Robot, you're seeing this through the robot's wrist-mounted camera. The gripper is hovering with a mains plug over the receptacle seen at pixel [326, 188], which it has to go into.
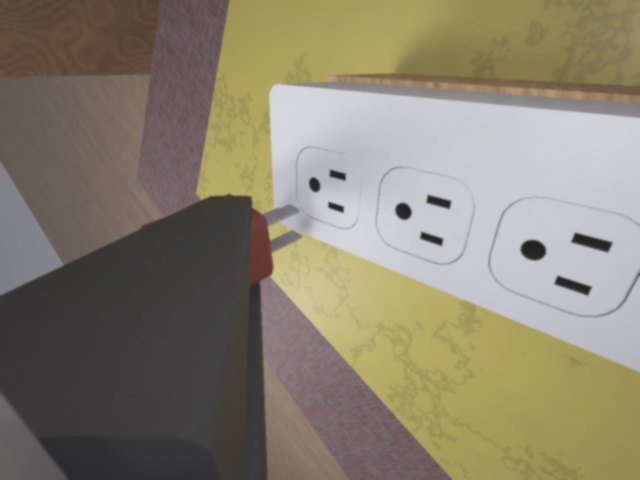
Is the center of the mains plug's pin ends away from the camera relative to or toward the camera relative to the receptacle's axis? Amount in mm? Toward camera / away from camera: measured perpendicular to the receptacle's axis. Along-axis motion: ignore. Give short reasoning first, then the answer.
Tip at [289, 216], receptacle at [326, 188]
Gap along the axis ≈ 1.4 mm
Pushed straight in, it lands at [291, 215]
Its miss has a component of 41.9 px away from the camera
Scale that way ≈ 1.7 px/mm
Offset = 41.9 / 1.7 = 24.6 mm
Answer: Away, 24.6 mm
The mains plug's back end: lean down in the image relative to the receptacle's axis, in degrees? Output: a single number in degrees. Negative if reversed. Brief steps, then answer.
Tip at [289, 216]
10 mm back along its center line: [270, 225]
If it were straight, that would be at [272, 223]
The difference has a component of 0.6 px down in the image
At about 2.41 px/mm, that's 0.6 / 2.41 = 0.2 mm
Its back end leans asin(0.2 / 10) = 1° that way, so its tip points up in the image
Answer: 1
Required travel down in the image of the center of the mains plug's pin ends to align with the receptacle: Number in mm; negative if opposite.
-5.0
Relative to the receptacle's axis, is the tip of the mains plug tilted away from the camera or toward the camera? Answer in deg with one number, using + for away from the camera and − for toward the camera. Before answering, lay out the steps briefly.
Tip at [289, 216]
10 mm back along its center line: [270, 225]
If it were straight, that would be at [272, 223]
The difference has a component of 2.9 px away from the camera
At about 1.46 px/mm, that's 2.9 / 1.46 = 2.0 mm
Its back end leans asin(2.0 / 10) = 12° that way, so its tip points toward the camera
Answer: -12
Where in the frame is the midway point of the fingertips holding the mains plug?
[237, 235]
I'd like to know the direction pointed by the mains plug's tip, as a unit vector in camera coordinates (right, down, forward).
[0.75, -0.40, 0.53]
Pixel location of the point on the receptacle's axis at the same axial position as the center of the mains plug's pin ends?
[323, 189]
